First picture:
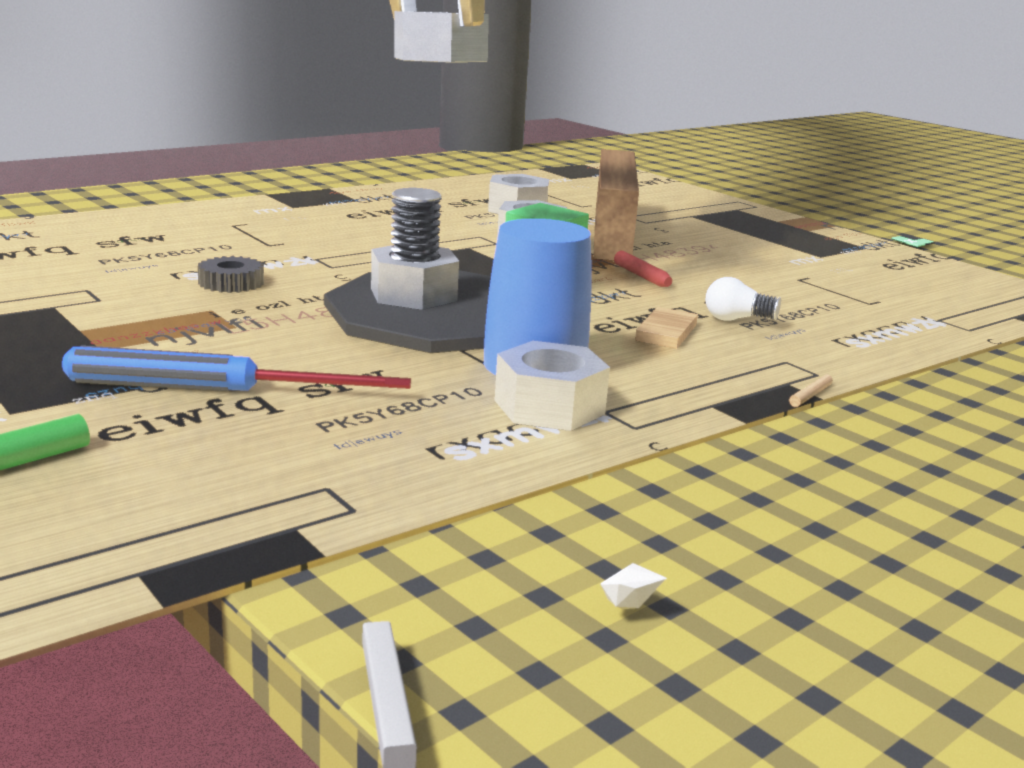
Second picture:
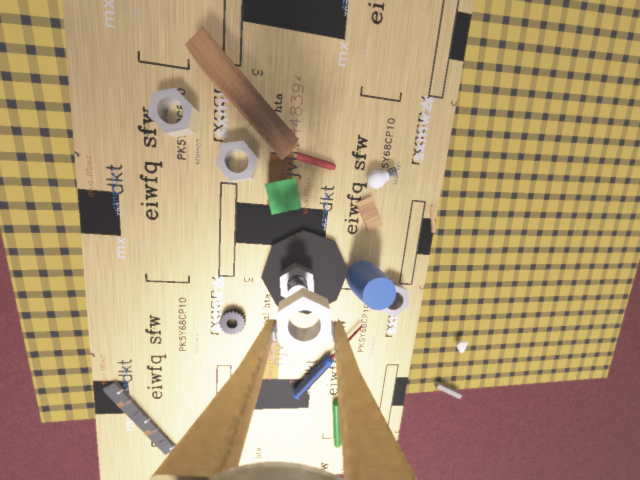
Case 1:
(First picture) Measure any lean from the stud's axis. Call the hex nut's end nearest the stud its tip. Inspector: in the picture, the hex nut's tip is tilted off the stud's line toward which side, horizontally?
Right

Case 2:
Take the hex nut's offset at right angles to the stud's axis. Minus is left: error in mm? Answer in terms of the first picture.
8.8 mm

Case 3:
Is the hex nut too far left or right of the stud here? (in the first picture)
right

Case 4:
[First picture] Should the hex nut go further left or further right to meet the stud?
left

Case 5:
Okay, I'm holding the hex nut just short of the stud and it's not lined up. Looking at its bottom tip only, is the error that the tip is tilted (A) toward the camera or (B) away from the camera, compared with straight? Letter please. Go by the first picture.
A

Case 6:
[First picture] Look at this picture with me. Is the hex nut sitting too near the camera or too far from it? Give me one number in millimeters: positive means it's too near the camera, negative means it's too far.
-5.6 mm

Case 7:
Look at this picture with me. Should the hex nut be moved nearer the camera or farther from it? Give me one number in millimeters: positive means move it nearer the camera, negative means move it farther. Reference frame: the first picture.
+5.6 mm

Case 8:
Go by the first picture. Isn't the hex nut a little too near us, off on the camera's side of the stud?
No
